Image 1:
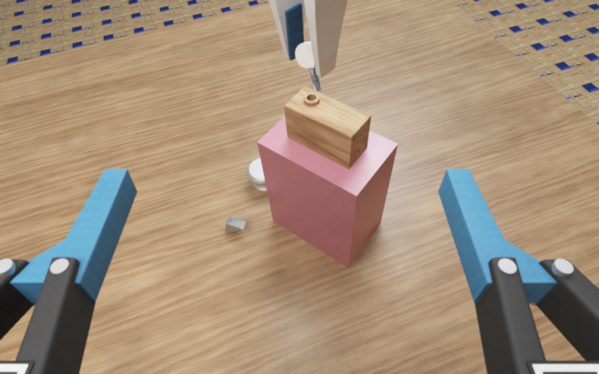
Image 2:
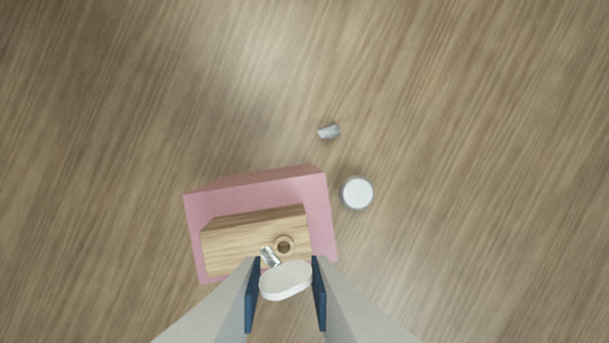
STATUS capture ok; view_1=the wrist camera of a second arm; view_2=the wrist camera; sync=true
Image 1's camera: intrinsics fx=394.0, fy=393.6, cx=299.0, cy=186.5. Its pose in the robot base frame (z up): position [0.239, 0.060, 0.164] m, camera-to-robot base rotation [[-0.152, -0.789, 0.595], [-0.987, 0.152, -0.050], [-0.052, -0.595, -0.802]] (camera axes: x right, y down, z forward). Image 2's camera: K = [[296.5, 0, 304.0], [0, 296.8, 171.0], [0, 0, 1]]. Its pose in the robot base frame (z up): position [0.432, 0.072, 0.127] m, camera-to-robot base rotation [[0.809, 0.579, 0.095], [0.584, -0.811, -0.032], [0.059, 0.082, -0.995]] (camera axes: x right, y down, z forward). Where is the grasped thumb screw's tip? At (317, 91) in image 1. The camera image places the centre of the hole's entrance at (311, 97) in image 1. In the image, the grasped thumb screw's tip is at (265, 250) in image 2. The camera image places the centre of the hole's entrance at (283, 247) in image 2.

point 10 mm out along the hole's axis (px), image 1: (311, 86)
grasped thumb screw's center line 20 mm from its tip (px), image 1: (312, 62)
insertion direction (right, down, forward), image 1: [0.05, 0.59, 0.80]
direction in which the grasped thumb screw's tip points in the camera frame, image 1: [0.21, 0.86, 0.46]
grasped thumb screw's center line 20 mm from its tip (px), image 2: (281, 273)
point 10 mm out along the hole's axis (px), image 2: (283, 253)
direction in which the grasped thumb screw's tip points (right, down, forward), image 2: [-0.46, -0.25, 0.85]
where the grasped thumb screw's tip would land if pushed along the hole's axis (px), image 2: (267, 242)
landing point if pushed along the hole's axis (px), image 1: (317, 104)
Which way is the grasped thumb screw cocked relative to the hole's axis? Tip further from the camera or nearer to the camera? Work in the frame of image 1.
nearer
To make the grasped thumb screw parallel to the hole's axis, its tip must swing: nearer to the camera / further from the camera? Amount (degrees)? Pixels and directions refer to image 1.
25 deg further
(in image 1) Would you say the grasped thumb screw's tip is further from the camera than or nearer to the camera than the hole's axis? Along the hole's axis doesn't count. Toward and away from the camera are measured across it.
nearer
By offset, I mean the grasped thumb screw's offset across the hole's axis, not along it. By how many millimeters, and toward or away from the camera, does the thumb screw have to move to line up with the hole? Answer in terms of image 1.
8 mm away from the camera.
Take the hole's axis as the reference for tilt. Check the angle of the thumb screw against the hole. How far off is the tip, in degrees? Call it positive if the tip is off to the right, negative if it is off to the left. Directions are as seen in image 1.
+9°
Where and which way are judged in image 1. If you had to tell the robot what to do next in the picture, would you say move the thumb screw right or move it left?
I'd say move it left.
